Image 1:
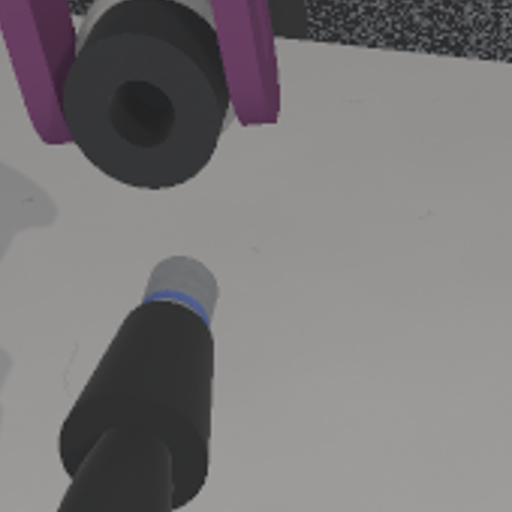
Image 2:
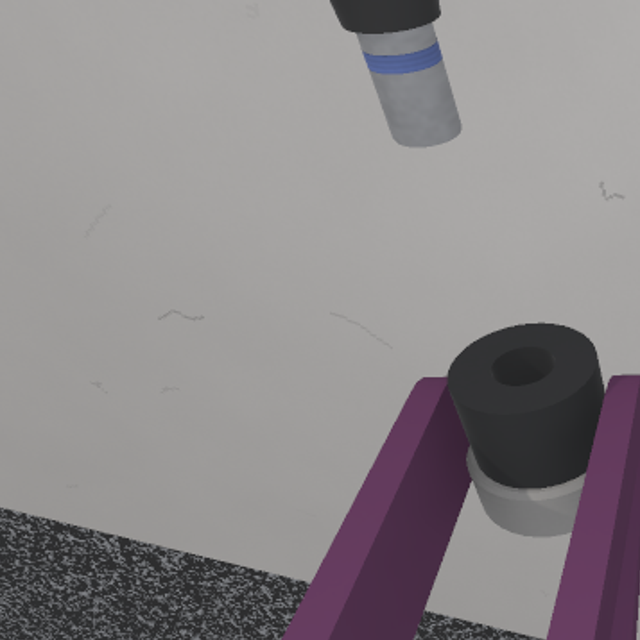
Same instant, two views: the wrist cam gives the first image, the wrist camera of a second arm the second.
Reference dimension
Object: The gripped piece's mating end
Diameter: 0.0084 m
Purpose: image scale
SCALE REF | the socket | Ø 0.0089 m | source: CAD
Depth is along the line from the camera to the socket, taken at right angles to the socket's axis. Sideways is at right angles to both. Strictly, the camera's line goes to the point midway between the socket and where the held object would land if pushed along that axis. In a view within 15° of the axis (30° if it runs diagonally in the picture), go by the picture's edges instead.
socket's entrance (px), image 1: (142, 114)
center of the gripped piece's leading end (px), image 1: (184, 286)
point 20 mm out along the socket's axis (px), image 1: (114, 180)
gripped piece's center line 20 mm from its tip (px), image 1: (158, 374)
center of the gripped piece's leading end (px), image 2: (428, 134)
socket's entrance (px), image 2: (523, 365)
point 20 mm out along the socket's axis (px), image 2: (485, 237)
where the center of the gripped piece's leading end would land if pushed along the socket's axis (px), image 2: (488, 323)
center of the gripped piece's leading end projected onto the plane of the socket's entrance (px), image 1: (214, 183)

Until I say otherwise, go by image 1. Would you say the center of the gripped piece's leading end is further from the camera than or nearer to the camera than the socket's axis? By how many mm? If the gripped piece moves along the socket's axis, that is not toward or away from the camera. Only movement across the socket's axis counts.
further, 5 mm

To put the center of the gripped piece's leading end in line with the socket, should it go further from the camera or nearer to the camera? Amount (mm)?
nearer, 5 mm

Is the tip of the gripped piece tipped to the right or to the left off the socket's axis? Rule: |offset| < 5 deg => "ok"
ok

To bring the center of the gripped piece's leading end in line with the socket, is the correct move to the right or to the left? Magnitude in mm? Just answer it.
left, 12 mm

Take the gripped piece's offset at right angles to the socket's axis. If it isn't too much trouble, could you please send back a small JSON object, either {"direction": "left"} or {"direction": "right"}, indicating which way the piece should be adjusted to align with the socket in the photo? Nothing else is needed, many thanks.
{"direction": "left"}
